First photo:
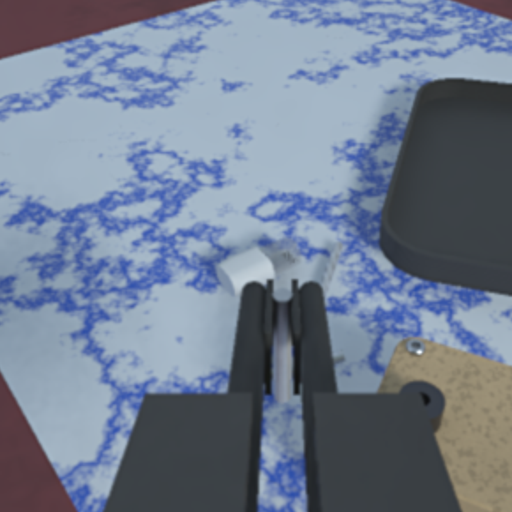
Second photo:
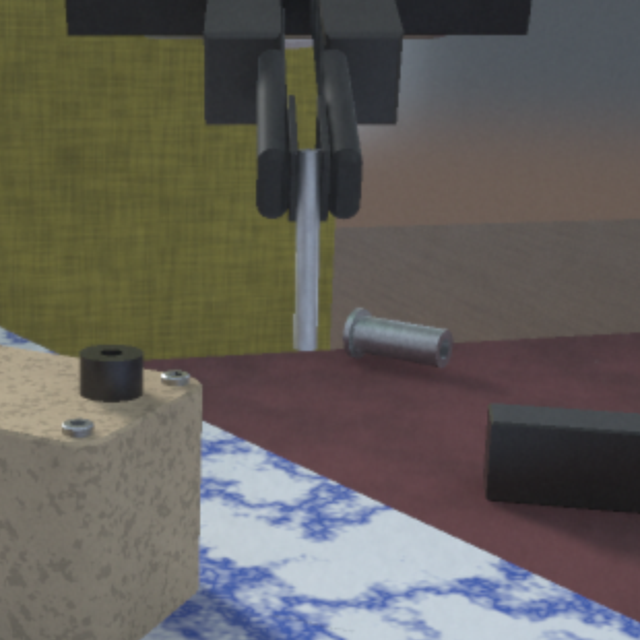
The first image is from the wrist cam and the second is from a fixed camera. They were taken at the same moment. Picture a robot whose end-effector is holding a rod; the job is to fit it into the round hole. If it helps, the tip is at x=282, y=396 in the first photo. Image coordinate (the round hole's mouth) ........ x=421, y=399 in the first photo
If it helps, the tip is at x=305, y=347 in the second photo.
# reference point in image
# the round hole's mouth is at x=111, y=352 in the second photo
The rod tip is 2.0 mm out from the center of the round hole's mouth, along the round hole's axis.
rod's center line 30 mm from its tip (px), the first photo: x=282, y=312
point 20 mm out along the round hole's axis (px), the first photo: x=432, y=346
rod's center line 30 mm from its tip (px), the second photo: x=308, y=181
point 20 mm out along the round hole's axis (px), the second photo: x=111, y=244
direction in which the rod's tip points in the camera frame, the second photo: [0.00, 0.98, 0.21]
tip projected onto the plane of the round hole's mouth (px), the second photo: x=305, y=358
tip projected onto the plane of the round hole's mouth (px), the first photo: x=282, y=401
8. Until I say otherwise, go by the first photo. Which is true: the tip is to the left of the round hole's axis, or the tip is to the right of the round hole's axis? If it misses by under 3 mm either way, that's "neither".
left
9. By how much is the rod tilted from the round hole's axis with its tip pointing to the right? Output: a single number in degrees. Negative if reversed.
-1
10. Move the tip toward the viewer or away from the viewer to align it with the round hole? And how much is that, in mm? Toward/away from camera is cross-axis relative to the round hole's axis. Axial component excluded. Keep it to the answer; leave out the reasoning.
away, 5 mm
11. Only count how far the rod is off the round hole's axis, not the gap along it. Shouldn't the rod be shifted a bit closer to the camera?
No
